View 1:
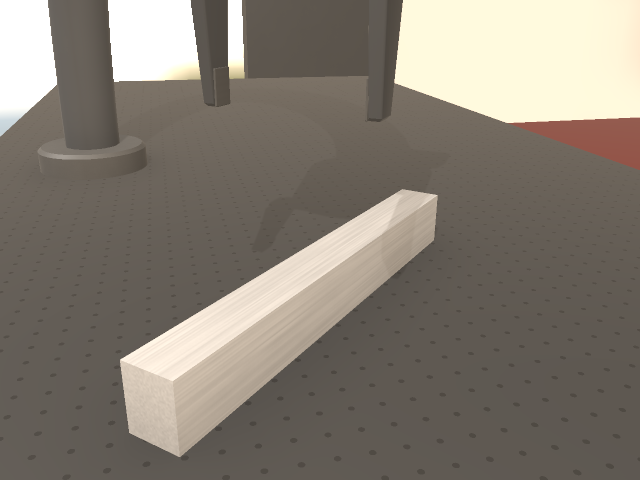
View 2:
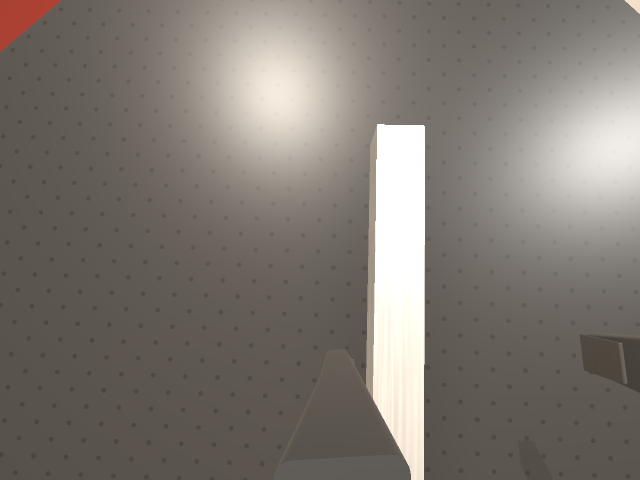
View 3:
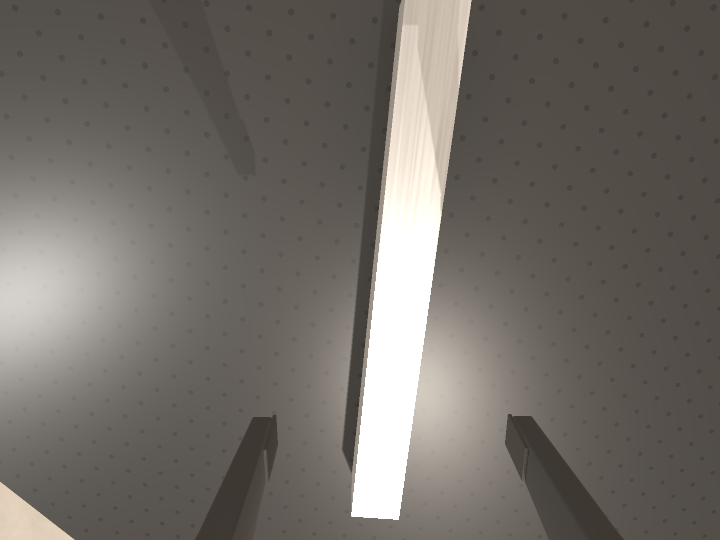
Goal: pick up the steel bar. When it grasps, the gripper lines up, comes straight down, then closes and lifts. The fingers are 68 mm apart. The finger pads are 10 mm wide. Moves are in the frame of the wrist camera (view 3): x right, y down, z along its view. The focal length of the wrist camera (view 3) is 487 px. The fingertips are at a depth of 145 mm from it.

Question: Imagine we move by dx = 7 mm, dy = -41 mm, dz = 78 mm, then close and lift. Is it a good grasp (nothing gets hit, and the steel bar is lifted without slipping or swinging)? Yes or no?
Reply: Yes

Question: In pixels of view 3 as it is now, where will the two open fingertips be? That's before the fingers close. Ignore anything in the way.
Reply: (321, 284) and (470, 283)

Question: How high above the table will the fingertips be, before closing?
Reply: 11 mm
